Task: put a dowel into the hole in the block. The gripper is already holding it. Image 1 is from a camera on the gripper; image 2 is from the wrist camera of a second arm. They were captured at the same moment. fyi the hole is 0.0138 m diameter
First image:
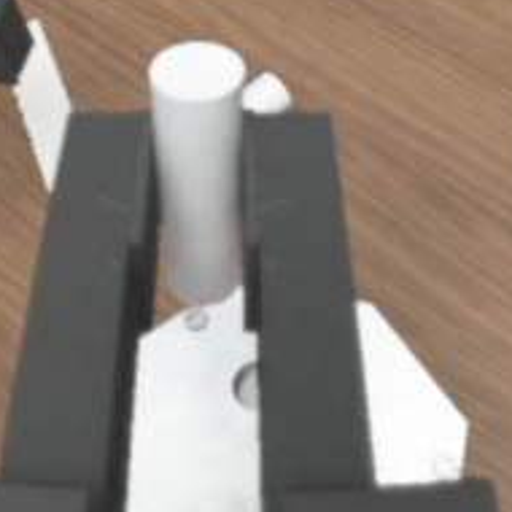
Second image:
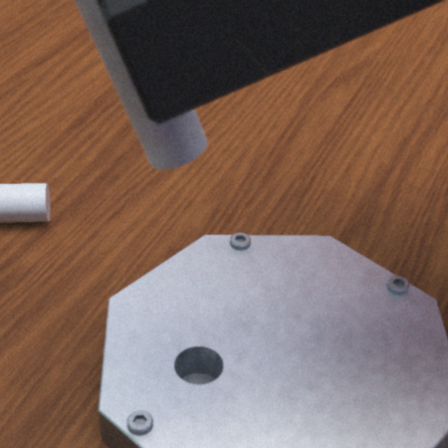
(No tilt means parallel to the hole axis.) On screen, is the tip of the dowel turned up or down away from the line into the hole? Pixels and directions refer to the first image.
down
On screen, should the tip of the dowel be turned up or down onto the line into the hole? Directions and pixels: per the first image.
up
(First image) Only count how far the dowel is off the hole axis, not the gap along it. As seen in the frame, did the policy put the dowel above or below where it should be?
Above
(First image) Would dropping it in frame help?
Yes
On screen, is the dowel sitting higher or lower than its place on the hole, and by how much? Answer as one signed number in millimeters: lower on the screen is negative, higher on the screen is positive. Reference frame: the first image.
+5.7 mm
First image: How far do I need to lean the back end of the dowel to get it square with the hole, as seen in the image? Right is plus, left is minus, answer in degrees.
-9°
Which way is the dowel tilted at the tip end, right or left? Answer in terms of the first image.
Left
